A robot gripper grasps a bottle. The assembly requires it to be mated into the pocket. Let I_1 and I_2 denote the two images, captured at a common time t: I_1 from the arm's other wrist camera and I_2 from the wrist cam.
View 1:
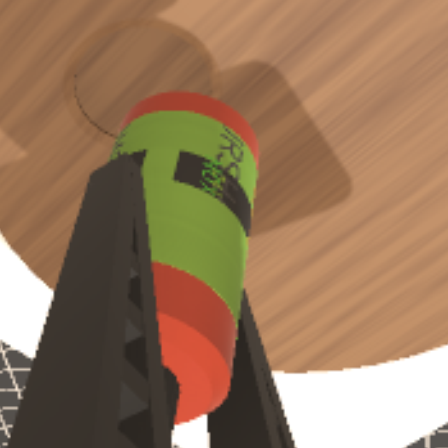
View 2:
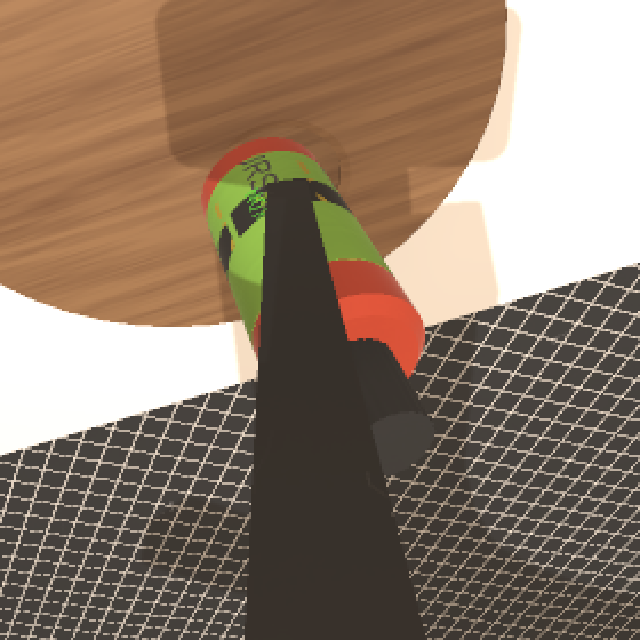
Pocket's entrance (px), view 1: [142, 89]
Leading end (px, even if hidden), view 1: [189, 139]
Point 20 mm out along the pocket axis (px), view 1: [138, 157]
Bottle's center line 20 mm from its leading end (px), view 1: [169, 227]
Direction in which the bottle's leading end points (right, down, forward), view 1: [0.23, -0.56, 0.79]
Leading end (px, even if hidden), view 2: [259, 185]
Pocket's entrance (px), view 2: [282, 179]
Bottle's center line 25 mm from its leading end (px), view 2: [303, 271]
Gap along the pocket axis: 1.12 cm
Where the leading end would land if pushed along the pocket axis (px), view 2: [254, 154]
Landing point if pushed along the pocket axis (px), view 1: [188, 103]
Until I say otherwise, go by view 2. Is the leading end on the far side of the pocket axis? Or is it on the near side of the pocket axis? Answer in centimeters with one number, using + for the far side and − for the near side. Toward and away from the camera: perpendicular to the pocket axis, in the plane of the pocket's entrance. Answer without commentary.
-0.74
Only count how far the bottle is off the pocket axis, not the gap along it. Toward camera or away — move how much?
7.4 mm away from the camera.
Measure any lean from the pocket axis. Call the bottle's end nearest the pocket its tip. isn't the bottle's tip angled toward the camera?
yes
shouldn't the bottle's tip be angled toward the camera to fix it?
no
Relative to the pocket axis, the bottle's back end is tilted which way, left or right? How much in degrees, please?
11° right
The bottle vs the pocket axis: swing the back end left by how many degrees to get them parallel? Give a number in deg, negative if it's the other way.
11
